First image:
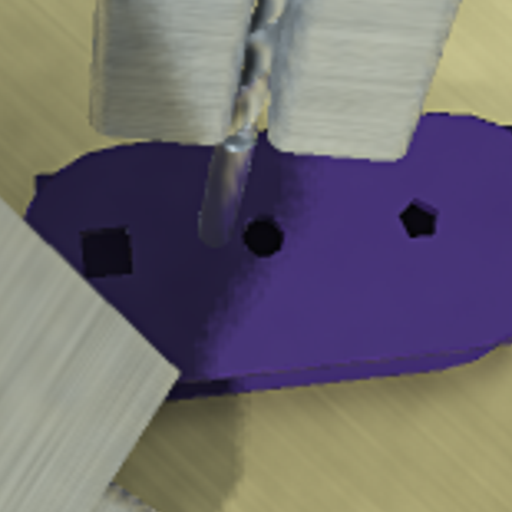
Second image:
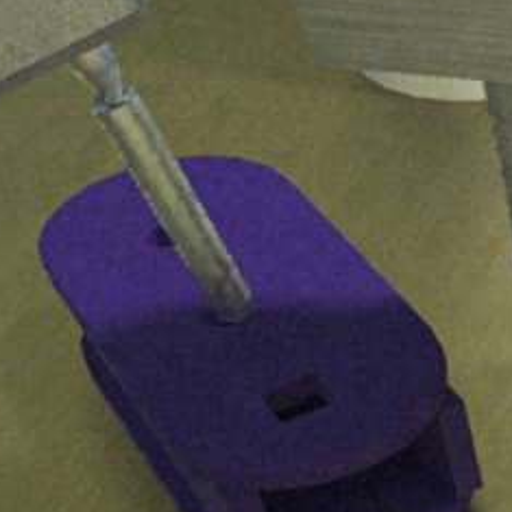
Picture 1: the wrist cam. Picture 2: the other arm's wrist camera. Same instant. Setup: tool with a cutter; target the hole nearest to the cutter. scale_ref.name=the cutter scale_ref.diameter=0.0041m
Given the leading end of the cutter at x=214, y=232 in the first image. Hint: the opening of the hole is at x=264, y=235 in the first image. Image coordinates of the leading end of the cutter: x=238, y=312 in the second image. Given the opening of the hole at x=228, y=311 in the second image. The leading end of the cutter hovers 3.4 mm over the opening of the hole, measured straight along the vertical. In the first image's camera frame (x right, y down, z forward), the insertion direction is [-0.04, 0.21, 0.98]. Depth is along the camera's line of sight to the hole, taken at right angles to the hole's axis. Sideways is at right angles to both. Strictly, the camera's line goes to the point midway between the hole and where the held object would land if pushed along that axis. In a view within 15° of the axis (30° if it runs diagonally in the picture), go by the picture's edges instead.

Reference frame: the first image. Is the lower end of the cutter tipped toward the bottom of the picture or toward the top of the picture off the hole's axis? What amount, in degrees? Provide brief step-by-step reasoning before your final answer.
Lower end at x=214, y=232
50 mm back along its center line: x=265, y=9
If it were straight, that would be at x=262, y=99
The difference has a component of 92.1 px toward the top of the picture
At about 10.88 px/mm, that's 92.1 / 10.88 = 8.5 mm
Its top leans asin(8.5 / 50) = 10° that way, so its lower end points toward the bottom of the picture
Final answer: 10° down

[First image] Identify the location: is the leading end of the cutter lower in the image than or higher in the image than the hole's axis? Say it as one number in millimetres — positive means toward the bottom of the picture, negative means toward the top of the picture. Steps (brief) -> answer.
Lower end at x=214, y=232, hole at x=264, y=235
Gap along the axis ≈ 3.4 mm
Pushed straight in, it lands at x=212, y=239
Its miss has a component of 3.9 px toward the bottom of the picture
Scale that way ≈ 8.35 px/mm
Offset = 3.9 / 8.35 = 0.5 mm
Final answer: 0.5

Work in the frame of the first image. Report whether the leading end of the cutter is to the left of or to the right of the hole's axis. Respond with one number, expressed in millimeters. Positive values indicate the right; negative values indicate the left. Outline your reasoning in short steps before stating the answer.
Lower end at x=214, y=232, hole at x=264, y=235
Gap along the axis ≈ 3.4 mm
Pushed straight in, it lands at x=212, y=239
Its miss has a component of 51.8 px to the left
Scale that way ≈ 8.55 px/mm
Offset = 51.8 / 8.55 = 6.1 mm
Final answer: -6.1

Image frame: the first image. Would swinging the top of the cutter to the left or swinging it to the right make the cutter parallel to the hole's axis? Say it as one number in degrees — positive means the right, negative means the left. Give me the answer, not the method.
-1
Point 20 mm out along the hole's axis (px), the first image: x=284, y=192
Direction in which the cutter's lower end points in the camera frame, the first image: [-0.05, 0.37, 0.93]
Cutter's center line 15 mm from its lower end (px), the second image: x=168, y=192
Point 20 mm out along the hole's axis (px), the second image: x=170, y=142
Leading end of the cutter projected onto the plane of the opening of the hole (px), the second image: x=248, y=339

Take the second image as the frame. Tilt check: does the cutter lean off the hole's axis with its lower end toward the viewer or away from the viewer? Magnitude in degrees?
0°
